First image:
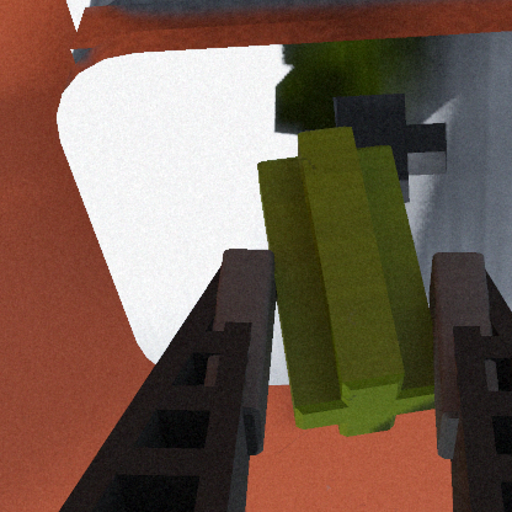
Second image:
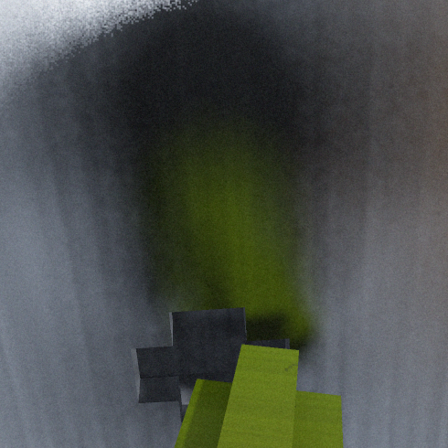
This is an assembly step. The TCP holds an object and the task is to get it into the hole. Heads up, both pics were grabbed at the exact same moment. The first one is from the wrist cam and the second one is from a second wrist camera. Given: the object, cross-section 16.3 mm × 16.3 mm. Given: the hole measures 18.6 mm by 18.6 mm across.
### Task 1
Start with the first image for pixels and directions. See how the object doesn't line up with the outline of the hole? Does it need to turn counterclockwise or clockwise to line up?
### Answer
counterclockwise
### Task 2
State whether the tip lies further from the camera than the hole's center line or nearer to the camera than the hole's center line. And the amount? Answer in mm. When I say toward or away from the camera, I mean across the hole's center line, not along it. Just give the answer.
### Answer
nearer, 1.7 mm
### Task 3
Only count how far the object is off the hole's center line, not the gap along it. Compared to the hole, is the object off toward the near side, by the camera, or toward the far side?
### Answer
Toward the near side, 1.7 mm.
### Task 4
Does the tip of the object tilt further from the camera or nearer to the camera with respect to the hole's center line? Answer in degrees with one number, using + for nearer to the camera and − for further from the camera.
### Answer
14
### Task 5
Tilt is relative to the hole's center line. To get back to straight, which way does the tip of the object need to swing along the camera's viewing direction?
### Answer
Away from the camera
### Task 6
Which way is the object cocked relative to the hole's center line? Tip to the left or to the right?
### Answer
left
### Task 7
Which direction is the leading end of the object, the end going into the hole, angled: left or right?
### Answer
left
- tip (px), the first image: (323, 164)
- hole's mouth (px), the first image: (373, 152)
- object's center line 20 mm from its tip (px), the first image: (351, 309)
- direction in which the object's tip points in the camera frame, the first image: [-0.17, -0.86, 0.48]
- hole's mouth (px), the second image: (211, 371)
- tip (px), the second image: (266, 408)
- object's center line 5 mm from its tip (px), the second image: (263, 432)
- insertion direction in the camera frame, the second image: [0.00, -0.48, 0.88]
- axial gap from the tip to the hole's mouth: 4.2 mm
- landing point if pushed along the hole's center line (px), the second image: (263, 383)
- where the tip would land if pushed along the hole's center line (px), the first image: (324, 141)
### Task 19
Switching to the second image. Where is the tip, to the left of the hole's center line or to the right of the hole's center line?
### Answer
right
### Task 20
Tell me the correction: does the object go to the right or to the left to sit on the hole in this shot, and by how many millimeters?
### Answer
To the left, 6.0 millimeters
